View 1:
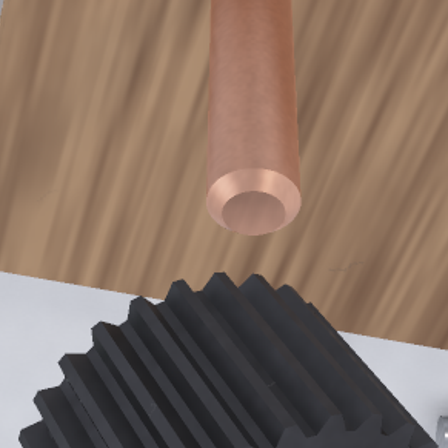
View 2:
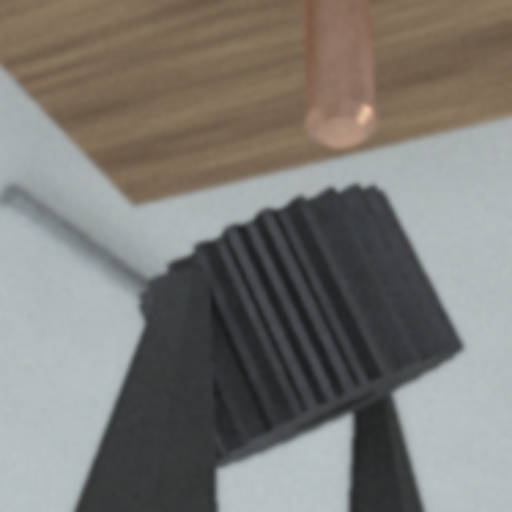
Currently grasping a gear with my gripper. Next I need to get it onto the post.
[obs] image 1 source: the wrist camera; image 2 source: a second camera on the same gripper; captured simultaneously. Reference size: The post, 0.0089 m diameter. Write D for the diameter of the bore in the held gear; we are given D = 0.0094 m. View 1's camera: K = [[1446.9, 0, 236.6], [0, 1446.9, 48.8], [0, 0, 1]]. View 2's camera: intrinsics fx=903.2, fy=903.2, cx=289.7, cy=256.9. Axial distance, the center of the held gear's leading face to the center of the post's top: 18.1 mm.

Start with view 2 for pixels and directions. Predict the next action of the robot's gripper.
Tilt the gear's back end 24.5 deg left and 16.4 deg closer to the camera, pivoting on its leading end. Shift the gear 9 mm right and 1 mm farther from the camera. Then guide it straight on.
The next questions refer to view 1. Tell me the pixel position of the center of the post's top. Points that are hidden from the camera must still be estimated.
(253, 213)
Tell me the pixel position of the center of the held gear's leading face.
(182, 422)
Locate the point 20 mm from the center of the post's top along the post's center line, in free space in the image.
(255, 391)
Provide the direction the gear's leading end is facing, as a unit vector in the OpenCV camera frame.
[-0.45, -0.41, 0.79]
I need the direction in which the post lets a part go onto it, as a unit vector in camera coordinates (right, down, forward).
[0.00, -0.64, 0.77]
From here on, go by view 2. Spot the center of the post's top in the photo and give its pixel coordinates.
(341, 132)
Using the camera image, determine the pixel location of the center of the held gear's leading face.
(263, 253)
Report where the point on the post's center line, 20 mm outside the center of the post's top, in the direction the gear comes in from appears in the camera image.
(346, 272)
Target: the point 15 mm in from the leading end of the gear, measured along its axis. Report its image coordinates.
(321, 375)
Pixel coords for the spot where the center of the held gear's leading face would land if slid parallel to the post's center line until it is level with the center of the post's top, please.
(266, 127)
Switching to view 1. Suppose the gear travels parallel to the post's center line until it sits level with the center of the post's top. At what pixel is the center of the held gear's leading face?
(187, 263)
